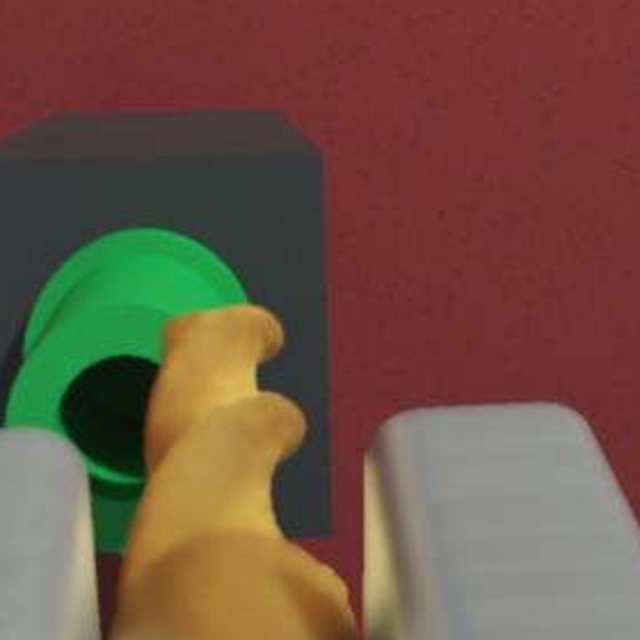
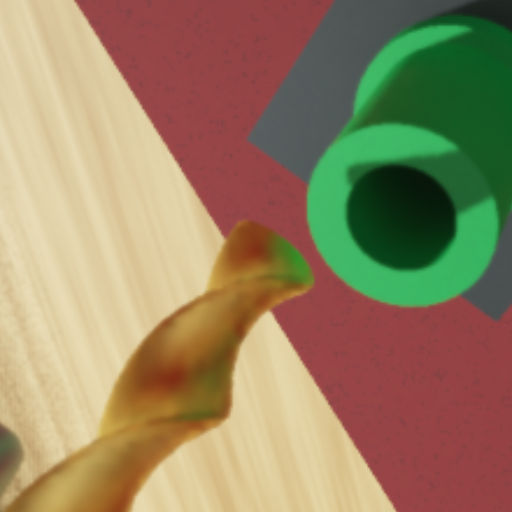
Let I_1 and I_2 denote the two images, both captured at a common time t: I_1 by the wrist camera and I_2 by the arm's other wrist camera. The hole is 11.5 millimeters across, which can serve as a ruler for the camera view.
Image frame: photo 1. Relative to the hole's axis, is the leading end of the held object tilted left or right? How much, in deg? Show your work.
Leading end at x=221, y=339
30 mm back along its center line: x=226, y=461
If it were straight, that would be at x=226, y=461
The difference has a component of 0.0 px left
At about 18.1 px/mm, that's 0.0 / 18.1 = 0.0 mm
Its tail end leans asin(0.0 / 30) = 0° that way
=> 0°
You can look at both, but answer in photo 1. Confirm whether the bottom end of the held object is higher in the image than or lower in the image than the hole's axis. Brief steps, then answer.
Leading end at x=221, y=339, hole at x=124, y=427
Gap along the axis ≈ 6.2 mm
Pushed straight in, it lands at x=220, y=322
Its miss has a component of 104.8 px toward the top of the picture
Scale that way ≈ 12.73 px/mm
Offset = 104.8 / 12.73 = 8.2 mm
=> higher
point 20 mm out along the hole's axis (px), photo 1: x=105, y=515
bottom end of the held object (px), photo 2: x=275, y=255
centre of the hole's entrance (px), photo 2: x=400, y=219
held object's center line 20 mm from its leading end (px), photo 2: x=201, y=356
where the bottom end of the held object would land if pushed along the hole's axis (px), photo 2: x=294, y=228
